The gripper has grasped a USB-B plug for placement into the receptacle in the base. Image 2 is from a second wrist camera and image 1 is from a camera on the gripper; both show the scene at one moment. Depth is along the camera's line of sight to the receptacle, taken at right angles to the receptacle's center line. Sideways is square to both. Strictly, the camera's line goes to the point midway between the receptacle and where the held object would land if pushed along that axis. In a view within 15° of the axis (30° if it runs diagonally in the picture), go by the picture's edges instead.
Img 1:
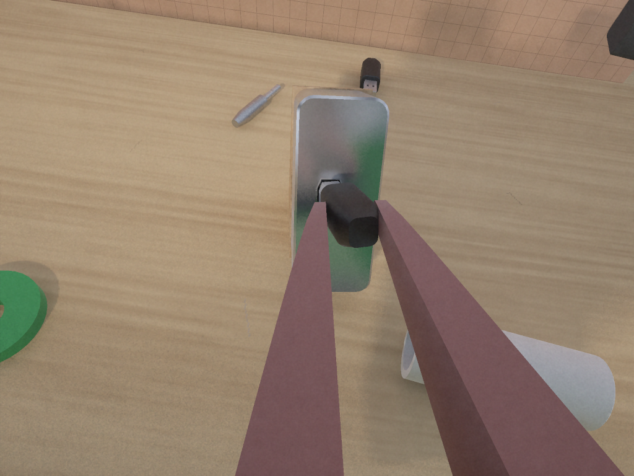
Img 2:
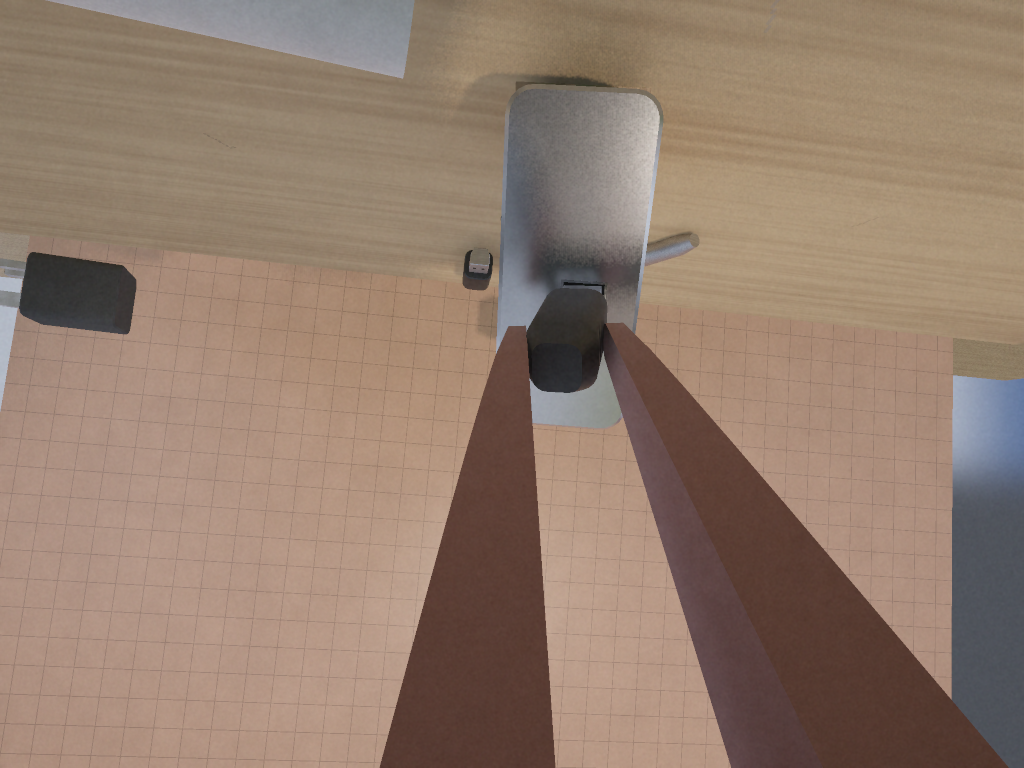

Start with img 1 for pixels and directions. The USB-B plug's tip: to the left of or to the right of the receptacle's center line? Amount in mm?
0.0 mm
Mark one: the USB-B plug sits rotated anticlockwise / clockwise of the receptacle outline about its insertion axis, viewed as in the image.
anticlockwise
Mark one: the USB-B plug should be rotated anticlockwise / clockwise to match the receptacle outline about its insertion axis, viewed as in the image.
clockwise
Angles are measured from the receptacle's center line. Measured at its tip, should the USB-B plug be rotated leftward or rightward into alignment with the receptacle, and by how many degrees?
Rightward, 7.2°
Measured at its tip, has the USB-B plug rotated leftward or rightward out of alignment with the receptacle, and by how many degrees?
Leftward, 7.2°
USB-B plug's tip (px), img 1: (330, 191)
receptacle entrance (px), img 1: (329, 190)
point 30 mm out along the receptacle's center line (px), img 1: (341, 222)
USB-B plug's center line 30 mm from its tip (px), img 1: (355, 222)
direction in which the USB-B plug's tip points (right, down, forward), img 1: [-0.21, -0.39, 0.89]
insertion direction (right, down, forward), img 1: [-0.08, -0.41, 0.91]
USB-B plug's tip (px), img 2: (582, 302)
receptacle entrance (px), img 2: (582, 301)
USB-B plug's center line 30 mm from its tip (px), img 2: (562, 352)
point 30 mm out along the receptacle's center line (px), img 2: (585, 352)
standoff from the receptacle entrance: 0.6 mm
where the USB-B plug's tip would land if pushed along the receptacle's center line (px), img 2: (582, 301)
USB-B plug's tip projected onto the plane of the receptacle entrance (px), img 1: (329, 190)
